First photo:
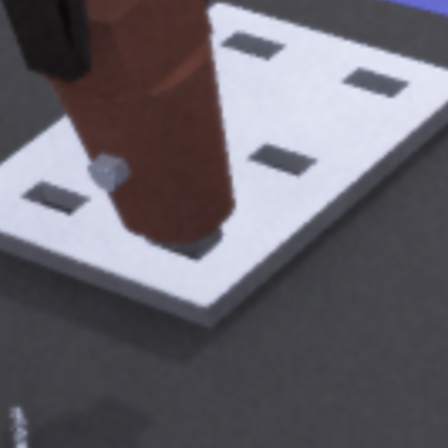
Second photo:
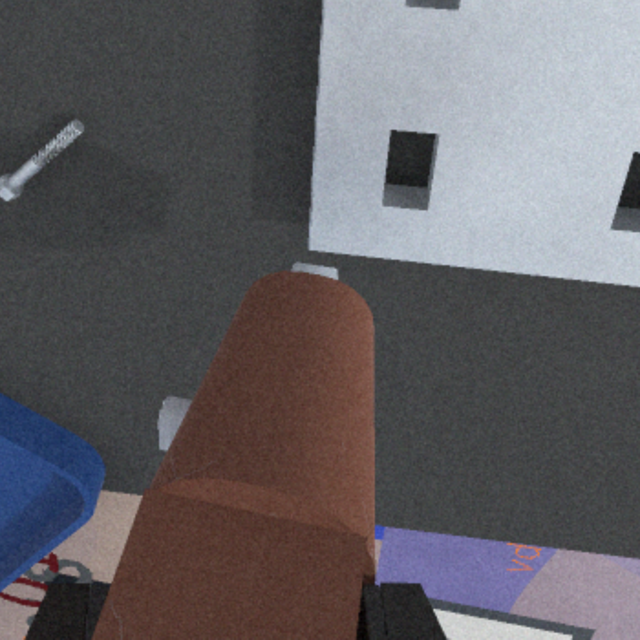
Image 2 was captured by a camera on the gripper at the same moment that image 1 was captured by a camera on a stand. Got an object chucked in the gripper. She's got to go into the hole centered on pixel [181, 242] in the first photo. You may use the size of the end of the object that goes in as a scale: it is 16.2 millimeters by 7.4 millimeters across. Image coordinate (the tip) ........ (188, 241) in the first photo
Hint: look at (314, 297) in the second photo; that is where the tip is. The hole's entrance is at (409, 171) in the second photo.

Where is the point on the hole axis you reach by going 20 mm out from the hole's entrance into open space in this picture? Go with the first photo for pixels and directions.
(167, 173)
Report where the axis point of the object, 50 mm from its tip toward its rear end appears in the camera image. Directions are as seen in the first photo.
(130, 60)
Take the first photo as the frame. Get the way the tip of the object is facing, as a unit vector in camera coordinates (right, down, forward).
[0.17, 0.77, 0.61]
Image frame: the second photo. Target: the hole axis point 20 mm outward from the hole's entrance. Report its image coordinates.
(409, 252)
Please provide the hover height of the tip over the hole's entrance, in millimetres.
15.4 mm
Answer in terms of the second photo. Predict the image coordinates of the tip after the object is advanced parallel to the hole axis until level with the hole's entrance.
(321, 236)
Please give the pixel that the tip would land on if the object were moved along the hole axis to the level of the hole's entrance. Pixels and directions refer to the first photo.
(199, 295)
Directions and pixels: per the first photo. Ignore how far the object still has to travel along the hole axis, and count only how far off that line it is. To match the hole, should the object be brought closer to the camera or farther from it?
Farther
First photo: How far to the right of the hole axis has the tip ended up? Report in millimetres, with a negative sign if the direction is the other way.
1.5
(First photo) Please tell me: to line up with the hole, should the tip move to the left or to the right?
left
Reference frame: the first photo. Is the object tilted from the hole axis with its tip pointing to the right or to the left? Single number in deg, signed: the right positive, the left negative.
5
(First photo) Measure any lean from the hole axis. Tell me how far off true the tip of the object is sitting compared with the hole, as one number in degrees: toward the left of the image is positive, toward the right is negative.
-5°
